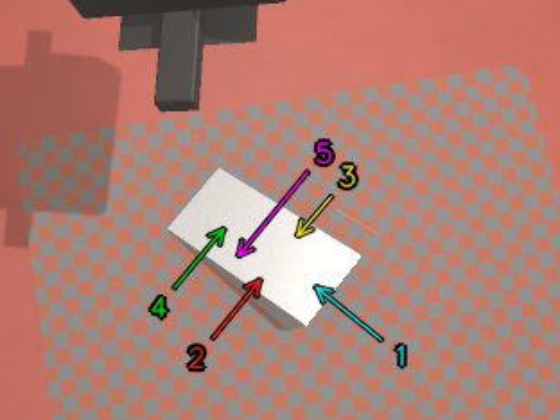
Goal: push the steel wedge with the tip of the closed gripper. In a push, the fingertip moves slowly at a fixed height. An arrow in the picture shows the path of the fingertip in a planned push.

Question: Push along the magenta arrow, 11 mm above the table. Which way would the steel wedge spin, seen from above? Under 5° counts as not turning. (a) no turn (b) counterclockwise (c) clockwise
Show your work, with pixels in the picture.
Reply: The push goes from [307, 172] to [238, 255].
In the picture, it goes mostly down.
The center of mass is at [275, 258].
The push's line passes left of the center of mass.
Pushing down, left of the center of mass, turns it counterclockwise.
Answer: b
